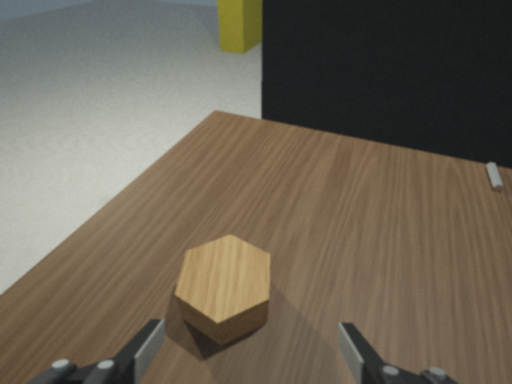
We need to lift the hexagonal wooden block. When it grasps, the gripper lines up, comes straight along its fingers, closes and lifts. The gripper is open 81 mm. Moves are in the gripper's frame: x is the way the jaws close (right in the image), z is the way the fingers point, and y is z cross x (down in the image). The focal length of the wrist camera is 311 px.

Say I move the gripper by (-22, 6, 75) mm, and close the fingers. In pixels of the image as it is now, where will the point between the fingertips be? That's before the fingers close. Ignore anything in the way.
(222, 290)

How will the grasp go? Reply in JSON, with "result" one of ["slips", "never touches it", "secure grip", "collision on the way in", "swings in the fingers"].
{"result": "secure grip"}

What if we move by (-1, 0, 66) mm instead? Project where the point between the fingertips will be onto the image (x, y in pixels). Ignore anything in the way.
(252, 287)

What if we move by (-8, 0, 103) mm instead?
(244, 272)

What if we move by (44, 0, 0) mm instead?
(345, 333)

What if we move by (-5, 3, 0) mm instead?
(240, 337)

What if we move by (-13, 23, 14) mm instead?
(225, 363)

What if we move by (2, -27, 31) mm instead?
(255, 258)

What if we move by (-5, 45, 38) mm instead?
(243, 378)
